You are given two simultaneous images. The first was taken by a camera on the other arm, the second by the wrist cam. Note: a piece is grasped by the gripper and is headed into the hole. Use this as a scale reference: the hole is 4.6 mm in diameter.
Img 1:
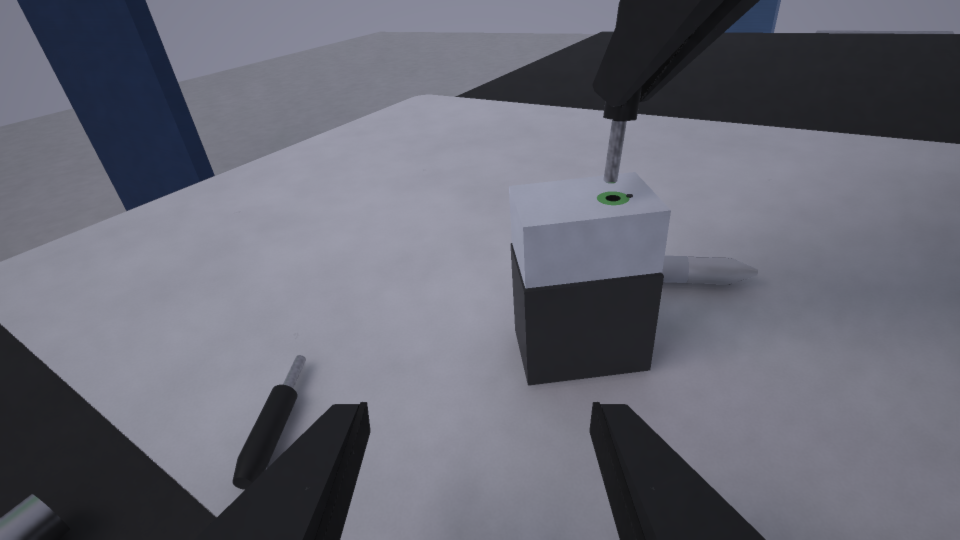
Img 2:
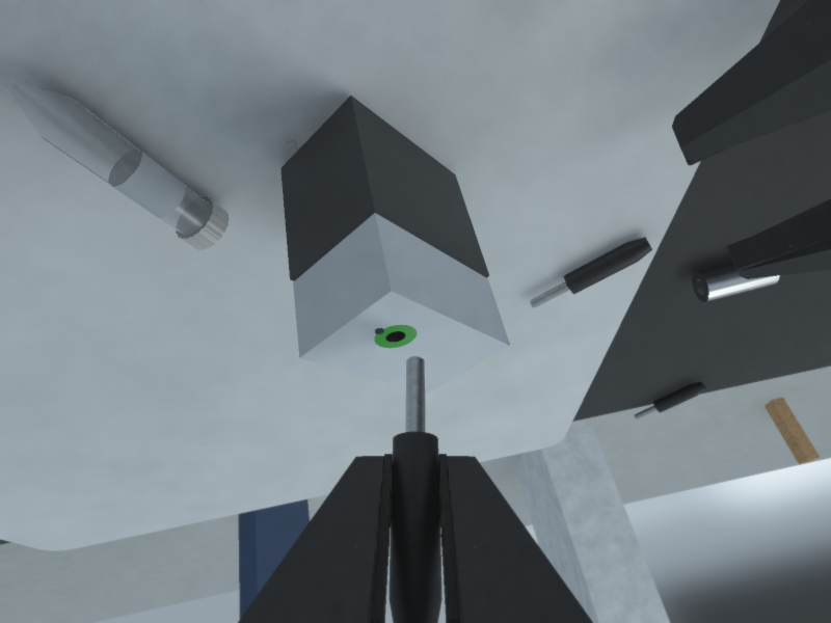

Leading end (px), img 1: (610, 182)
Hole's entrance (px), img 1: (612, 198)
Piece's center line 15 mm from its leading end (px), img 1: (618, 129)
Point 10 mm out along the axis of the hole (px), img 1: (615, 166)
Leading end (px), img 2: (415, 359)
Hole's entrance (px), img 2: (395, 336)
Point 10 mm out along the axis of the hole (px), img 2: (403, 376)
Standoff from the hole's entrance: 6.4 mm
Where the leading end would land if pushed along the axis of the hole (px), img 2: (409, 333)
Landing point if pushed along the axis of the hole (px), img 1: (608, 202)
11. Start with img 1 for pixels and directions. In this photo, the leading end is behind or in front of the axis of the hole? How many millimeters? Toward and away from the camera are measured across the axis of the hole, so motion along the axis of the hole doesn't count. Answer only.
In front, 3.0 mm
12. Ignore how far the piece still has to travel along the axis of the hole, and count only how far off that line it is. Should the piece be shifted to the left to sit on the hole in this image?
No
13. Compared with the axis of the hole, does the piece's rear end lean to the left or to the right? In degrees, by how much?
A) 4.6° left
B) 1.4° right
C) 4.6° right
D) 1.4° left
C
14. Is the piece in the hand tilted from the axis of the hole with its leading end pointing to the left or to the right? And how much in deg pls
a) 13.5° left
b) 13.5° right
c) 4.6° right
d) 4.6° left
d
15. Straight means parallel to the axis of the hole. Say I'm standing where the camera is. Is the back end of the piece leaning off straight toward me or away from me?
Away
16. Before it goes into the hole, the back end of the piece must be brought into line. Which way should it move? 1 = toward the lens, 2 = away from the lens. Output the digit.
1
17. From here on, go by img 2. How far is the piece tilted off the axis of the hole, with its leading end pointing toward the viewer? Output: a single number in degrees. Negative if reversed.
-1.1
